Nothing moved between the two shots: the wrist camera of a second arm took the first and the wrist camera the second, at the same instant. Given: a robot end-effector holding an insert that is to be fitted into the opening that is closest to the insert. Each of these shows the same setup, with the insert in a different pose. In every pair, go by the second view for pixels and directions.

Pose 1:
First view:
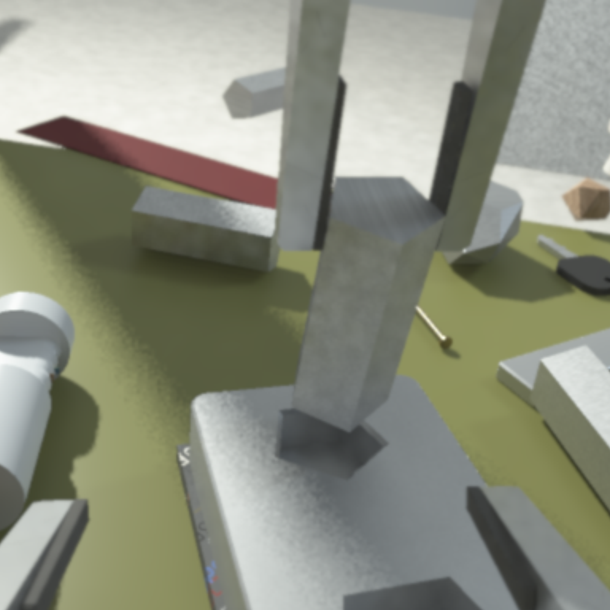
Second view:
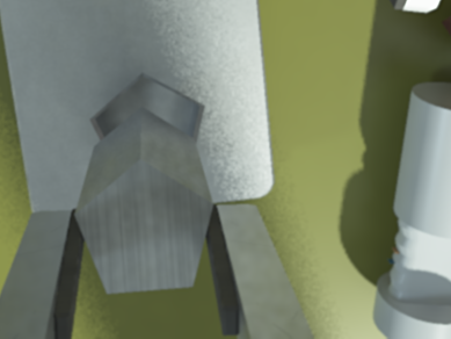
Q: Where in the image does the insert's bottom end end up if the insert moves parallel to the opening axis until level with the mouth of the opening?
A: (144, 138)
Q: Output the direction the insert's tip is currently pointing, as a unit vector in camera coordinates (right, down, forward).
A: [-0.03, -0.02, 1.00]

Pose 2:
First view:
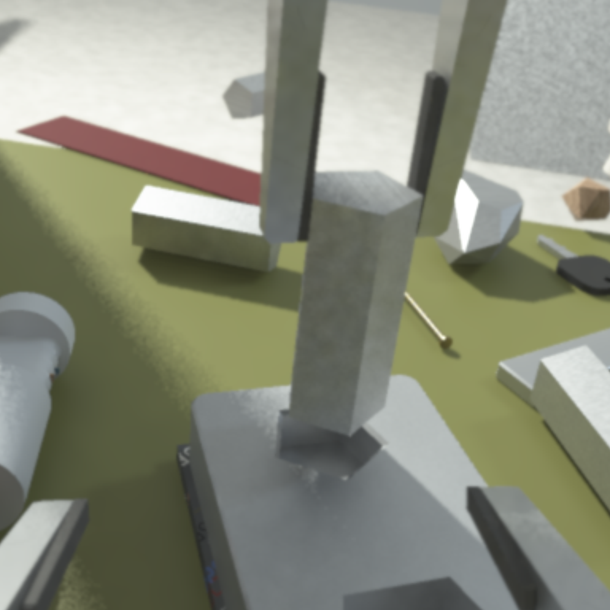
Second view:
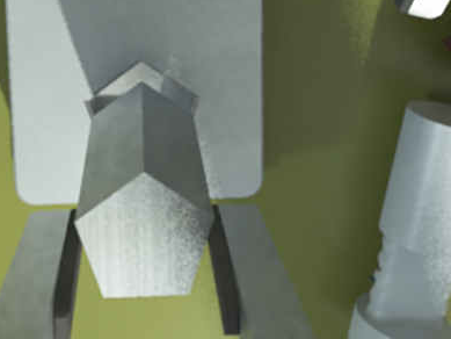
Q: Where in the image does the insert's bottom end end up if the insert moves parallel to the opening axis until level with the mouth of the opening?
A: (142, 117)
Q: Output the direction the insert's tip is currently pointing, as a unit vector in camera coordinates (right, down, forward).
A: [-0.04, -0.17, 0.98]

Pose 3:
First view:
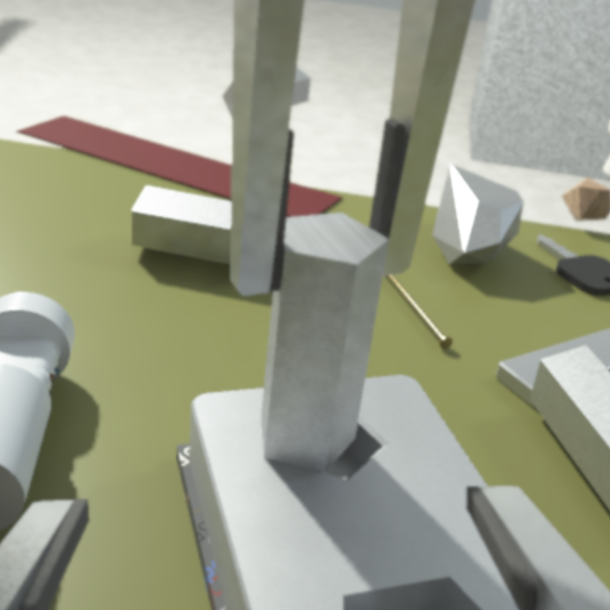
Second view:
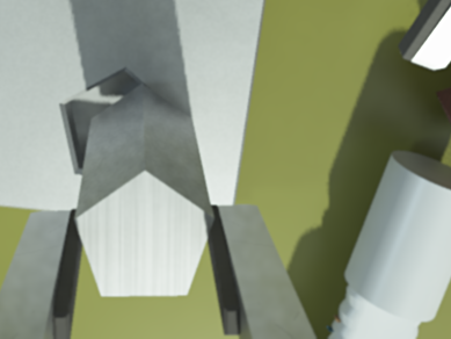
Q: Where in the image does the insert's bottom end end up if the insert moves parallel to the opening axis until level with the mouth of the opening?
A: (141, 134)
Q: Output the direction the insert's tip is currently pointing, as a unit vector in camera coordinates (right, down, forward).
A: [-0.04, -0.16, 0.99]
